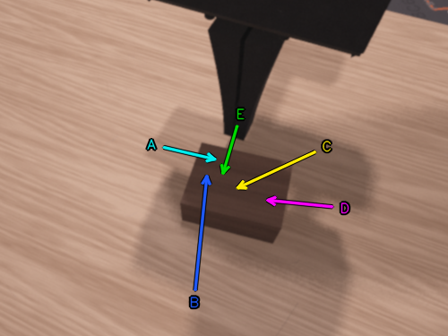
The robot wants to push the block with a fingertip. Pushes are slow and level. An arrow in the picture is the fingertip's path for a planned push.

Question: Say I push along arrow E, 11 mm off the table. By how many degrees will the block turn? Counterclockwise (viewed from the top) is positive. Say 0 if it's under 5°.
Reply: 13
